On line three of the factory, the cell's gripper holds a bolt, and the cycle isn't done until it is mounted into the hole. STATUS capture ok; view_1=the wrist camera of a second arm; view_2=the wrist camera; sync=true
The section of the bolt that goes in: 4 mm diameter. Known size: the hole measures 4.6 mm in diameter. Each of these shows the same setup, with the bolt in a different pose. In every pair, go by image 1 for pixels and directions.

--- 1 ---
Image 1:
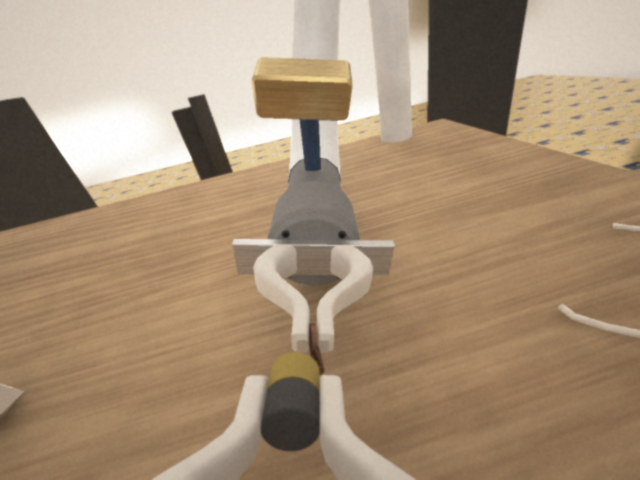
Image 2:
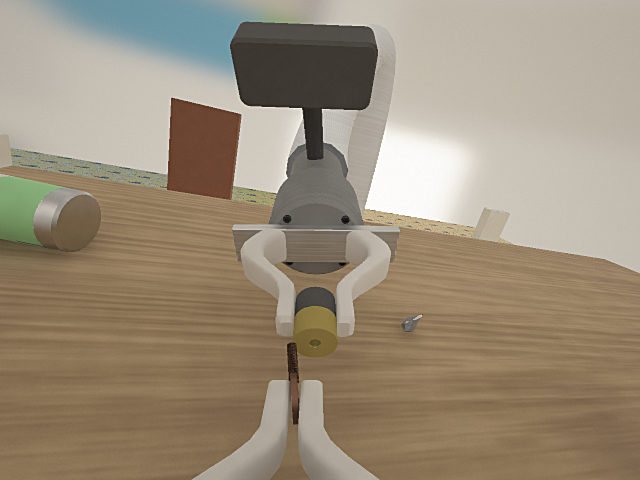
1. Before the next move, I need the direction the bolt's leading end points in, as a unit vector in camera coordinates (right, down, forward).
[0.15, 0.23, -0.96]

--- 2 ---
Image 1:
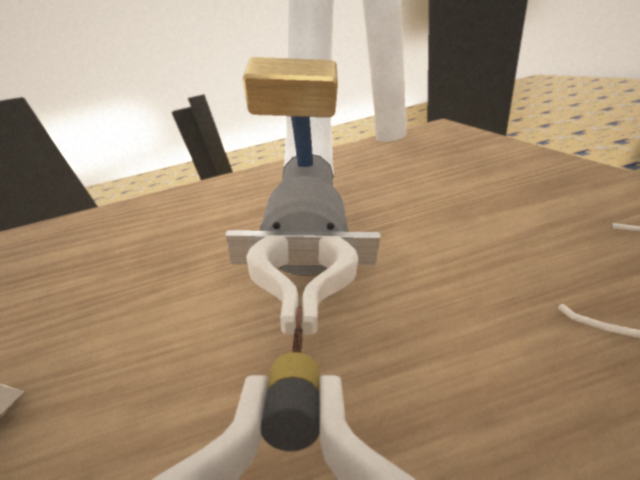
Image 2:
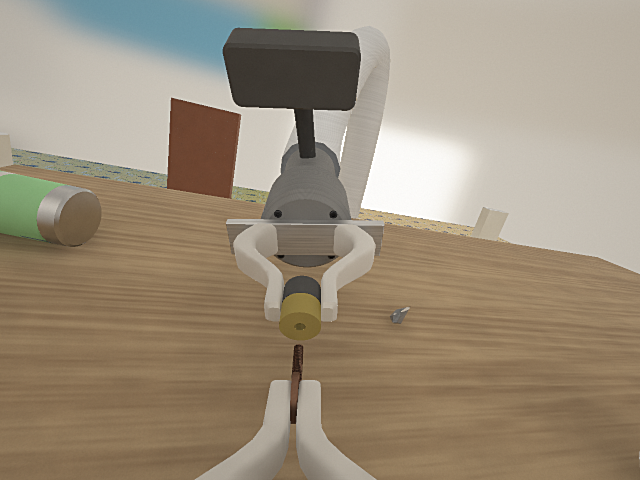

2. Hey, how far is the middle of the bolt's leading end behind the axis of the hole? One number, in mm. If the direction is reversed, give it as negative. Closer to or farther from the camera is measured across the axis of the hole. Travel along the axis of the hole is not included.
0

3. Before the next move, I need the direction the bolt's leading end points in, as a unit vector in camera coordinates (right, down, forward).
[0.02, 0.34, -0.94]

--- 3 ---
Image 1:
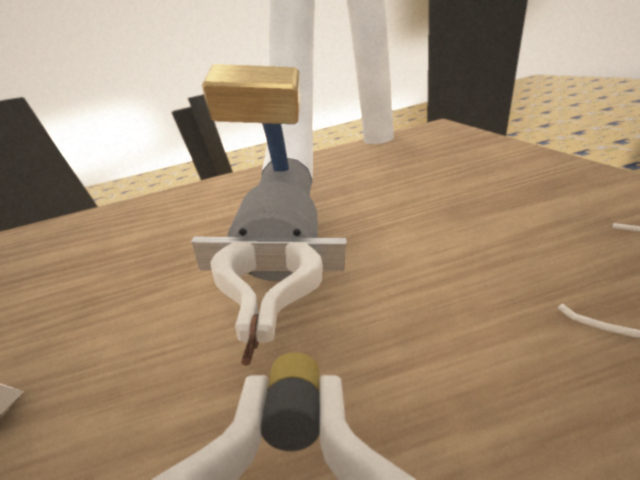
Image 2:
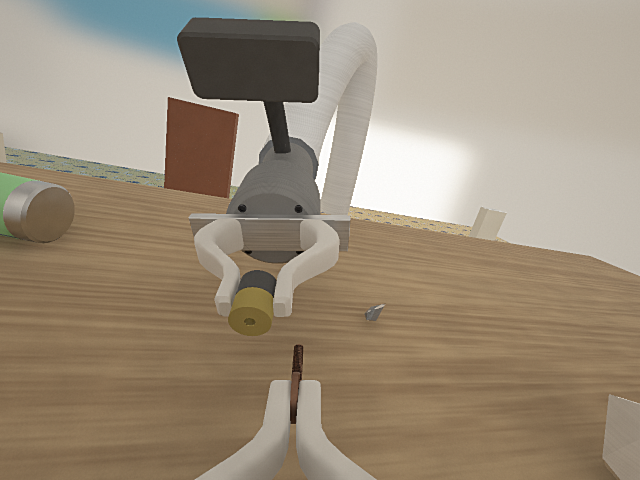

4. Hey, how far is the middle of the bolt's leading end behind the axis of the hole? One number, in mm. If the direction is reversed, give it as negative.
8

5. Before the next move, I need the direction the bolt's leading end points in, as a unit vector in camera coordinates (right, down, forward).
[0.02, 0.34, -0.94]

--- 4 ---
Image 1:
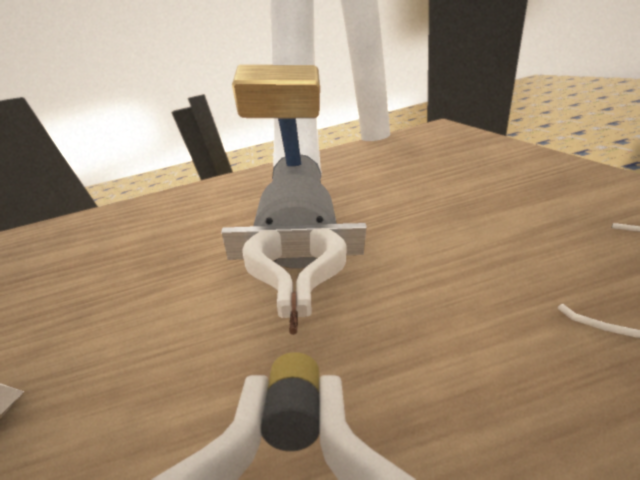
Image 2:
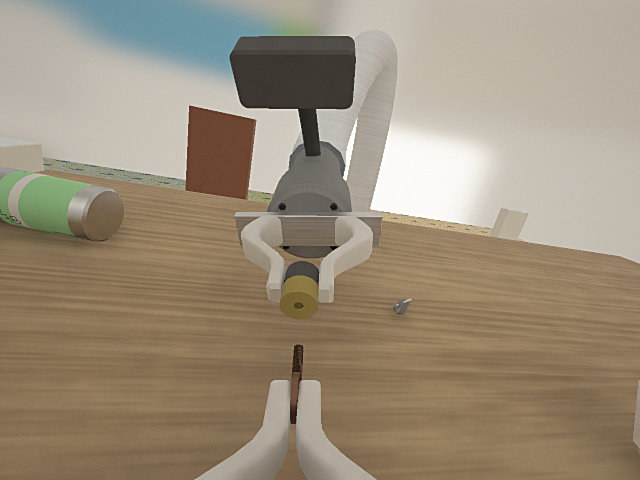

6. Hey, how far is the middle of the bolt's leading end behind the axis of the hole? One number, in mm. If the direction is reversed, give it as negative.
-1

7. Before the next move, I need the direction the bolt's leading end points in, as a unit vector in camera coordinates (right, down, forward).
[0.06, 0.33, -0.94]

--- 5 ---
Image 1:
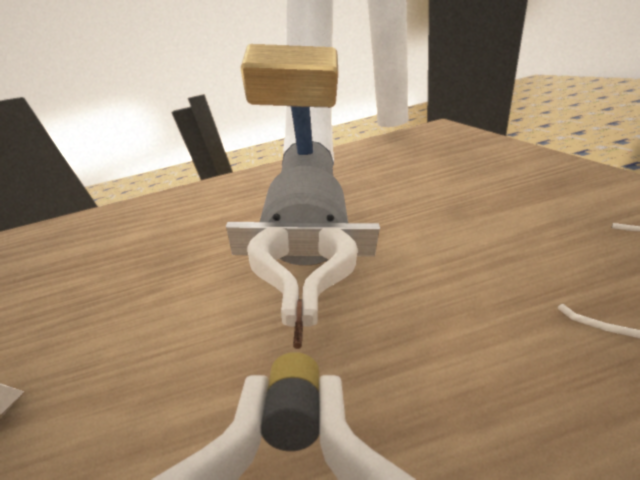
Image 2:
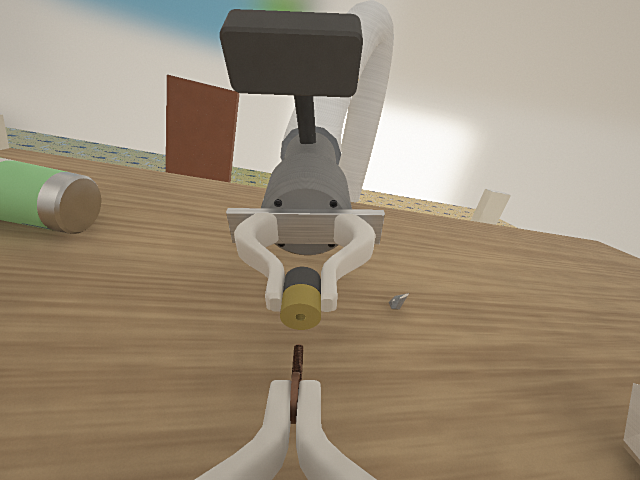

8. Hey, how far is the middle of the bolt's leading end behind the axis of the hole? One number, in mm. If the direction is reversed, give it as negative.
0

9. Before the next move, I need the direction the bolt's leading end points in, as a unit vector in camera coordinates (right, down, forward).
[0.02, 0.40, -0.92]
